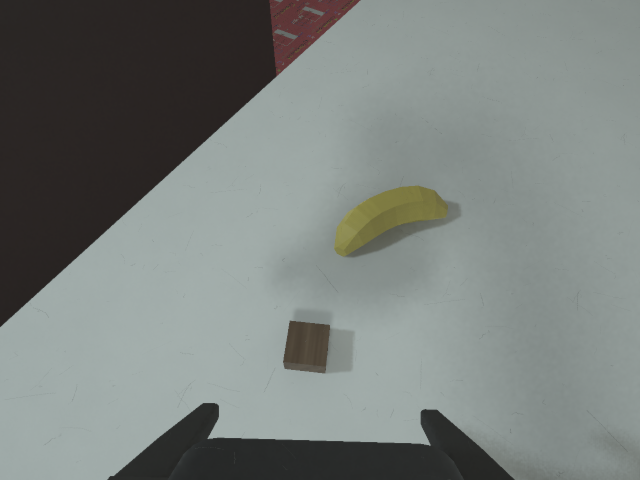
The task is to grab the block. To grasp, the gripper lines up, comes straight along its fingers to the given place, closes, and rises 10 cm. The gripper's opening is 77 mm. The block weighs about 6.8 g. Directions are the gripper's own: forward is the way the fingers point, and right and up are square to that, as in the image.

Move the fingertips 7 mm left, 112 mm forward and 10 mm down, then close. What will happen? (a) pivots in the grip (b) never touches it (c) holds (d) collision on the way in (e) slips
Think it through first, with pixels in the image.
Open fingertips: [251, 351] and [369, 354]
Their height above the table: 6 mm
Way in: clear.
The fingers overlap it by 13 mm from their tips.
Width at the pads: 27 mm
Once gripped, the pads press on it head-on.
Weight: about 6.8 g
Center of mass: [307, 346]
The pads can hold that.
Answer: c

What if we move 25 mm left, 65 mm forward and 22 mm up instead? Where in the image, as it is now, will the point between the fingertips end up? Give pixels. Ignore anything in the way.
[275, 318]

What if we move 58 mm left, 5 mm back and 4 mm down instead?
[163, 426]

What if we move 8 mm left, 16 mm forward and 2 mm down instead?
[300, 401]

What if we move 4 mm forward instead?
[319, 409]

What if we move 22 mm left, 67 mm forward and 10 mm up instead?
[281, 341]

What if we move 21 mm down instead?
[318, 469]

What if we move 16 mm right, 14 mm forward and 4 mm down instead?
[356, 410]
